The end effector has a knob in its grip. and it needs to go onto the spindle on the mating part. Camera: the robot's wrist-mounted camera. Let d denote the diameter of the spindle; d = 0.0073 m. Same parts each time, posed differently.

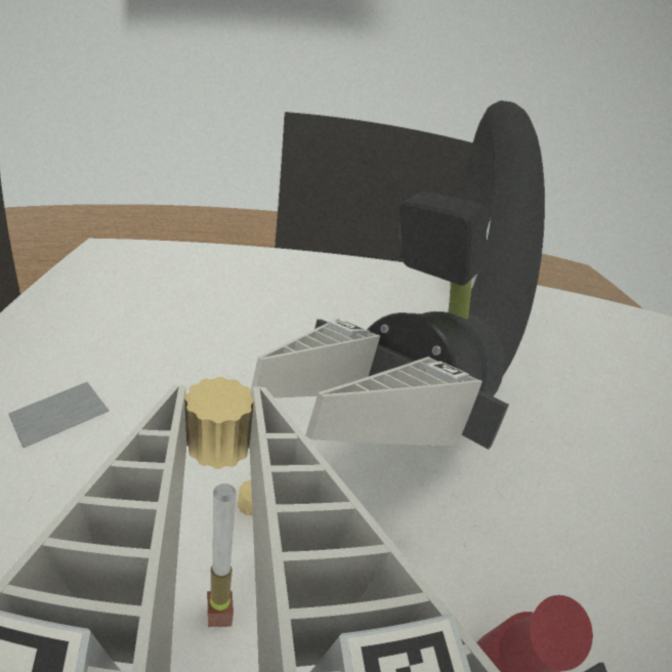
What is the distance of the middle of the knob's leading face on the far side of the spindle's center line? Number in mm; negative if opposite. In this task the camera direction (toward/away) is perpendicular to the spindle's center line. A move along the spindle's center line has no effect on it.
0.0
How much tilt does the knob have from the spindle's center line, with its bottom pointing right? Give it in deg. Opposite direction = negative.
0.0
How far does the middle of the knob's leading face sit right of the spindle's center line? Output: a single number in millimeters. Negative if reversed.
-2.2
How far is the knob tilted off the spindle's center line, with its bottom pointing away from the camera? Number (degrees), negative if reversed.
0.0
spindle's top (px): (224, 489)

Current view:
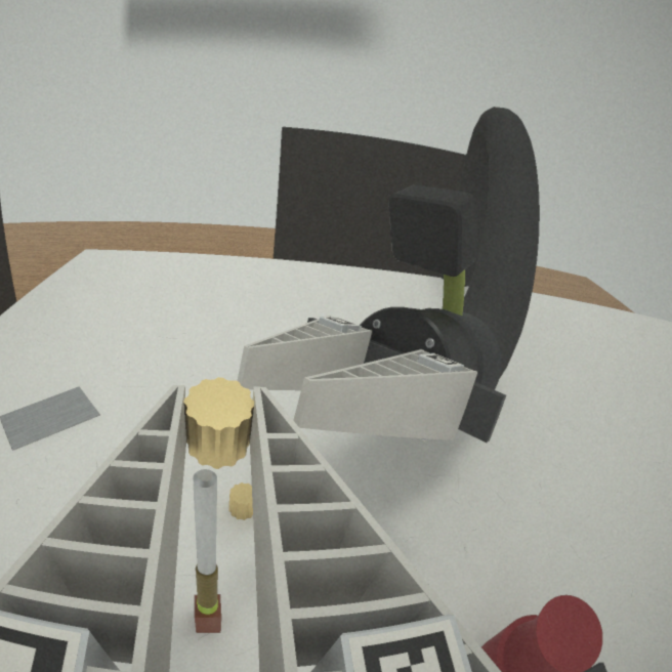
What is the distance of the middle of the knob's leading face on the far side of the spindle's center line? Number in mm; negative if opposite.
1.4
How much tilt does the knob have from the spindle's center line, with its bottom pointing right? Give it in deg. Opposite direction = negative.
-0.4
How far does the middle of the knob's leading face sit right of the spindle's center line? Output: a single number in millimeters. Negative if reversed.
3.6
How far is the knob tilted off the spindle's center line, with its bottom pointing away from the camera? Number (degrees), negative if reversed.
9.4
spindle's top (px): (205, 475)

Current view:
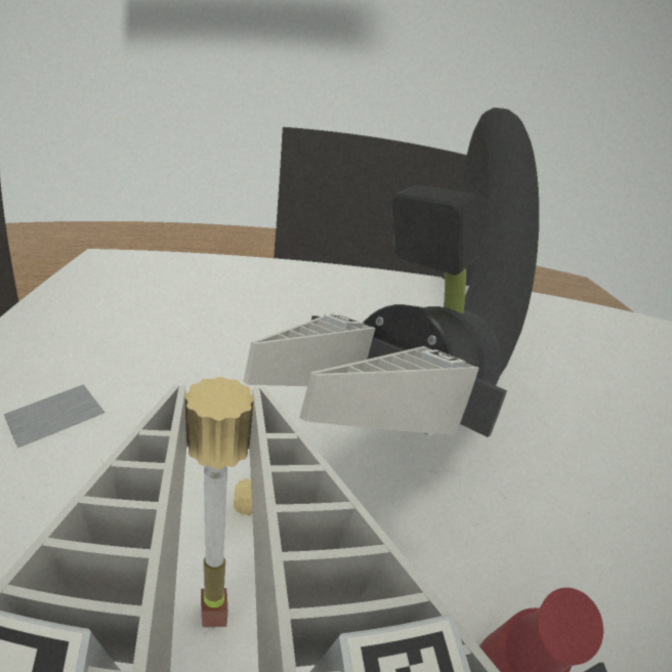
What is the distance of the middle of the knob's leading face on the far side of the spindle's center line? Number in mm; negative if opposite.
-3.7
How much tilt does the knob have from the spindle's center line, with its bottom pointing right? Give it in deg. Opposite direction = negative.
0.0
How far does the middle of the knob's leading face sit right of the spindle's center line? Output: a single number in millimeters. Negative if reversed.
0.7
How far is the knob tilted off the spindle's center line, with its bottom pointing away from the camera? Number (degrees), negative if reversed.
0.0
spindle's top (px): (215, 467)

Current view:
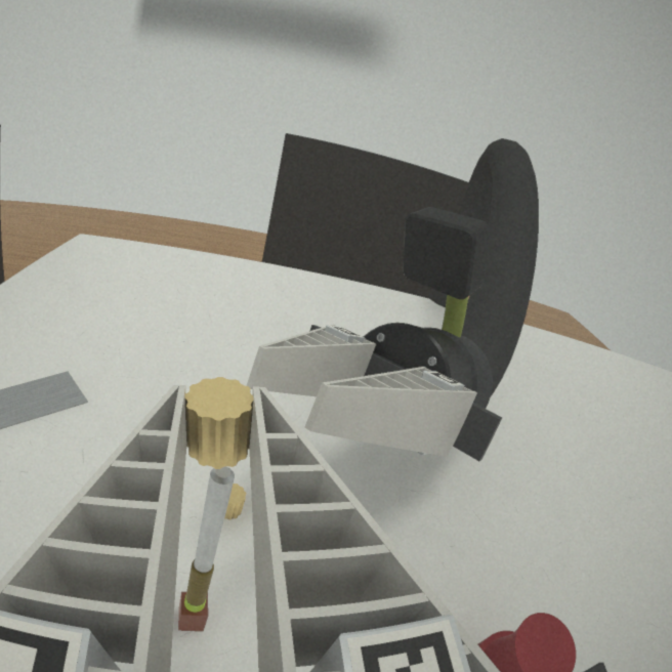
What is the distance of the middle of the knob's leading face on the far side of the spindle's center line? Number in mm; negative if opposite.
-0.5
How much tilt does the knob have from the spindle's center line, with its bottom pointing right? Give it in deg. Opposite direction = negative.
6.5
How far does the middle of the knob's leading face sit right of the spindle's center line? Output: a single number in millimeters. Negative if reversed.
-2.7
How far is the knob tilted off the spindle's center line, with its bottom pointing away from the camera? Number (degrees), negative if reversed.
0.9
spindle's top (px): (223, 471)
